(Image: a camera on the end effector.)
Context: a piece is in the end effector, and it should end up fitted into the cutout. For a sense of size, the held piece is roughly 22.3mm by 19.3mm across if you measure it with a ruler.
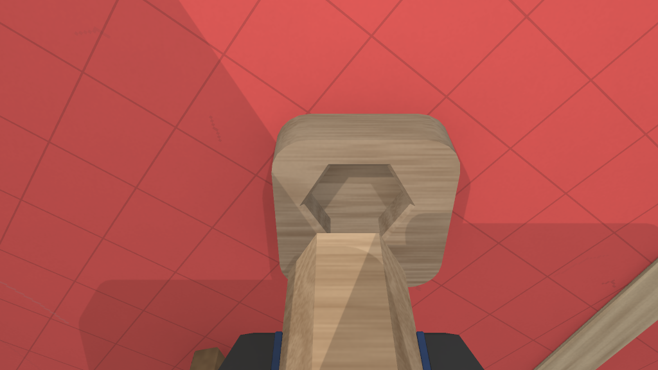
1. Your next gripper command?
Tilt the piece's tail end 2° away from the viewer, pivoting on its leading end. Shift the piece 2.9 mm to the right and 4.1 mm toward the viewer. Then guide it straight in.
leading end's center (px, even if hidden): (346, 268)
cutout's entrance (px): (357, 206)
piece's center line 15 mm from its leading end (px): (349, 332)
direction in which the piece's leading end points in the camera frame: [0.00, -0.55, 0.83]

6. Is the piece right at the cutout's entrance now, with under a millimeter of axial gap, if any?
no
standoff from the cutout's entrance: 14.0 mm
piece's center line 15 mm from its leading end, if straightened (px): (349, 334)
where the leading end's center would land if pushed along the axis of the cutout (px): (344, 221)
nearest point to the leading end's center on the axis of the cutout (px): (361, 252)
